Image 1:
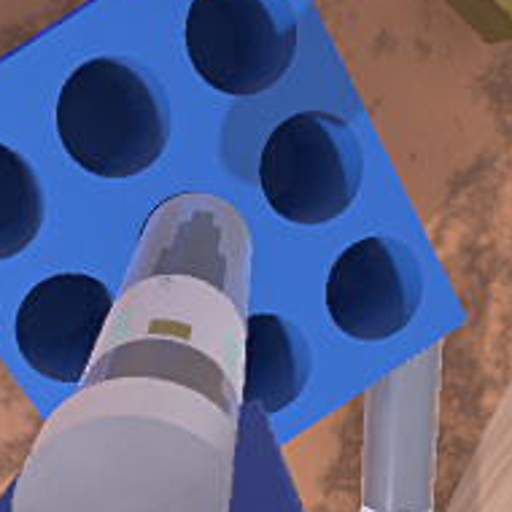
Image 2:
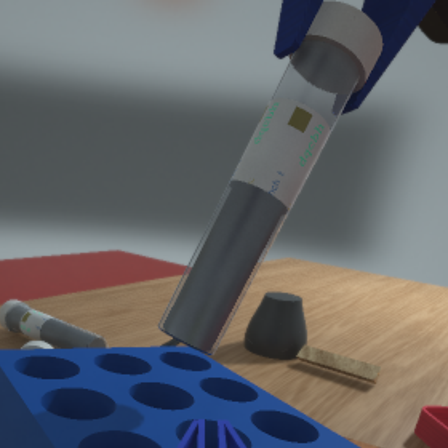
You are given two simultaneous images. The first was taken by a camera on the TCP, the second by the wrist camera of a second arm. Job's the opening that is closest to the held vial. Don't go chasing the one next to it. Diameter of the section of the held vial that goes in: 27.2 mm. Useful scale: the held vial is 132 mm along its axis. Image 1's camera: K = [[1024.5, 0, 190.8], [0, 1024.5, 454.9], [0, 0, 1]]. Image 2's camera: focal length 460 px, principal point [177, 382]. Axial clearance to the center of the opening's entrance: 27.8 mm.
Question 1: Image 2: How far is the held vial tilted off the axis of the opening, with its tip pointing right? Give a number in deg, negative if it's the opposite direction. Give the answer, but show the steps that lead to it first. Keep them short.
Tip at [184, 341]
50 mm back along its center line: [240, 233]
If it were straight, that would be at [207, 220]
The difference has a component of 35.8 px right
At about 2.49 px/mm, that's 35.8 / 2.49 = 14.4 mm
Its rear end leans asin(14.4 / 50) = 17° that way, so its tip points left
Answer: -17

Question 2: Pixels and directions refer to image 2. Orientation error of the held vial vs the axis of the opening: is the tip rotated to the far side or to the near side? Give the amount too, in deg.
Near side, 11°

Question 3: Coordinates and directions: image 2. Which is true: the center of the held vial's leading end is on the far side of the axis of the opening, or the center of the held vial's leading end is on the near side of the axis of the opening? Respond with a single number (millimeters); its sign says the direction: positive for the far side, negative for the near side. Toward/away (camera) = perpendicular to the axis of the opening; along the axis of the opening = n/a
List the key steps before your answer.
Image 2: tip at [184, 341], opening at [161, 395]
Image 1: tip at [196, 246], opening at [192, 248]
Let g be the gap along the axis, d the offset away from image 2's camera, and s the offset to the right in image 2
s ≈ 5.9 mm
In image 2 it looks 24.3 mm out along the axis: 0.92 g + 0.39 d - 0.01 s = 24.3
In image 1 it looks -0.9 mm across the axis (down is positive): 0.93 d + 0.38 s = -0.9
Solving: g = 27.9 mm, d = -3.4 mm
Answer: -3.4
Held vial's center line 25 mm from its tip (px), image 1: [189, 277]
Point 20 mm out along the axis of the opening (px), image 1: [210, 257]
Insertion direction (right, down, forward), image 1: [-0.24, -0.30, 0.92]
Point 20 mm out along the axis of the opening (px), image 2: [169, 354]
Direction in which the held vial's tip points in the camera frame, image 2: [-0.45, 0.88, 0.16]
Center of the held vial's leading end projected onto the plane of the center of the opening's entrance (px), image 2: [173, 400]
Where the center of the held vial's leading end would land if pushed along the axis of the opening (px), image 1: [172, 234]
